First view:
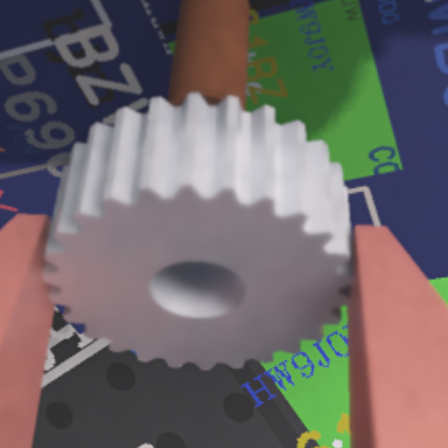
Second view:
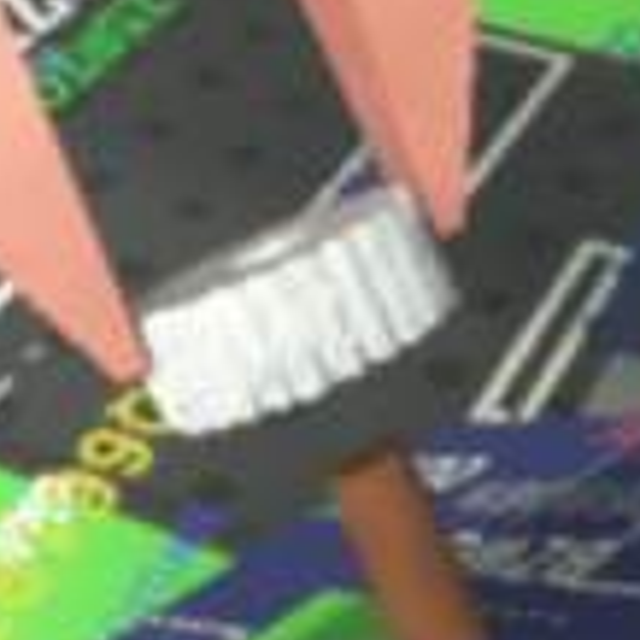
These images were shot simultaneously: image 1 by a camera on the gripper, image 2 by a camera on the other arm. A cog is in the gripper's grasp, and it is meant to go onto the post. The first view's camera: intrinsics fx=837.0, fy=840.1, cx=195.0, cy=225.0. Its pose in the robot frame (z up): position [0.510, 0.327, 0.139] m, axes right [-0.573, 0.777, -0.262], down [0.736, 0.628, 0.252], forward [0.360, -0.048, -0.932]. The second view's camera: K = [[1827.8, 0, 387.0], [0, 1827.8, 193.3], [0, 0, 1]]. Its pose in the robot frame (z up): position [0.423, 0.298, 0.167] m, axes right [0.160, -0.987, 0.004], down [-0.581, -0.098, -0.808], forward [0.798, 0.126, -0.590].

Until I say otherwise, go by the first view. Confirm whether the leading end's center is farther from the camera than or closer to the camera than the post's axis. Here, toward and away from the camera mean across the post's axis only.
farther

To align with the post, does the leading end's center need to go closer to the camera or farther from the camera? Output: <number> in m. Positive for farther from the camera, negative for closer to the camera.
-0.001

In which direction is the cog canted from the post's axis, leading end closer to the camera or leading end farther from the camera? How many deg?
0°

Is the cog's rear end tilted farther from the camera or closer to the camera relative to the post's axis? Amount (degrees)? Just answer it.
0°
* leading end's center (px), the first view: [203, 202]
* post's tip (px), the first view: [204, 122]
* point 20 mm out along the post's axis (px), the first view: [190, 287]
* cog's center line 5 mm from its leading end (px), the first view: [200, 244]
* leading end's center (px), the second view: [313, 359]
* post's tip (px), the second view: [365, 459]
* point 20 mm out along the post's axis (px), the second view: [270, 242]
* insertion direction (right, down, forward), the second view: [0.39, 0.91, 0.12]
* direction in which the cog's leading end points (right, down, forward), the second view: [0.40, 0.91, 0.13]
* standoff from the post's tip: 0.009 m
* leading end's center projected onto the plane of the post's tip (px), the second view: [357, 459]
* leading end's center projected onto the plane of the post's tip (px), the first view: [208, 131]

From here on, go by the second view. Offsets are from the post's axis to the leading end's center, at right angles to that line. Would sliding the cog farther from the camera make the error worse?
Yes

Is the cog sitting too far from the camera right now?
Yes
